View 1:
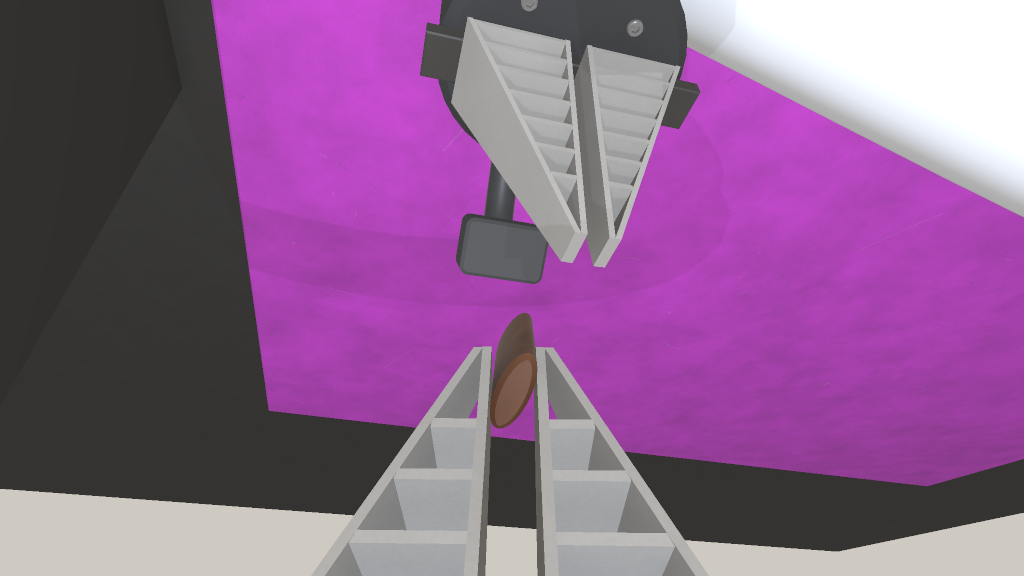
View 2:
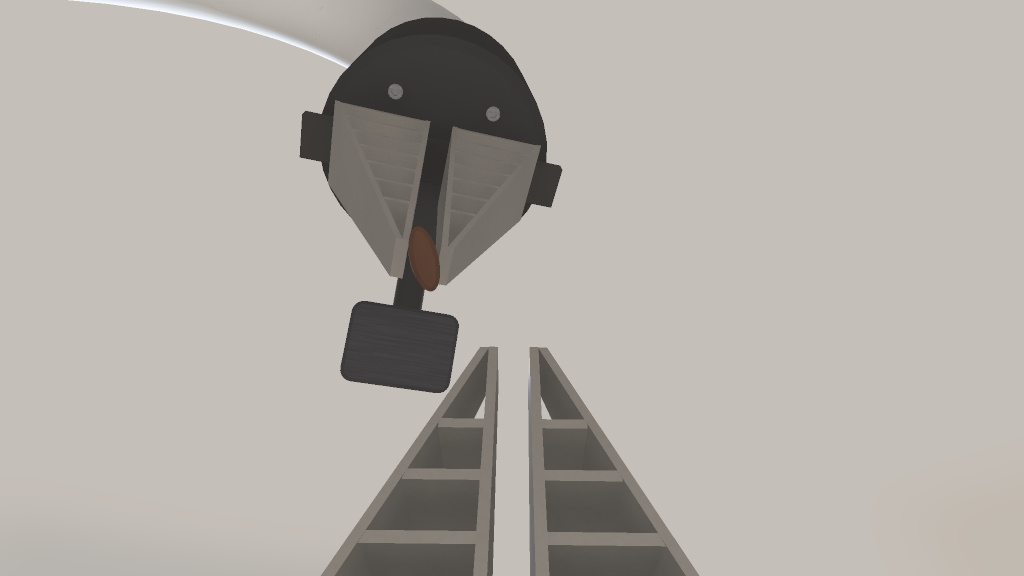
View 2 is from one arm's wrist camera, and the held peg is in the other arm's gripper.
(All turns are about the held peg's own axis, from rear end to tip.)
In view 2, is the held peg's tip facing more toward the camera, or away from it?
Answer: toward
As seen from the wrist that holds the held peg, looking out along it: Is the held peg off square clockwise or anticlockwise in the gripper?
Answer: clockwise
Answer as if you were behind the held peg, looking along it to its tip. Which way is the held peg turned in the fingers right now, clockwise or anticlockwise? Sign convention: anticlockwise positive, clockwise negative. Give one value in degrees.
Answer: -22.8
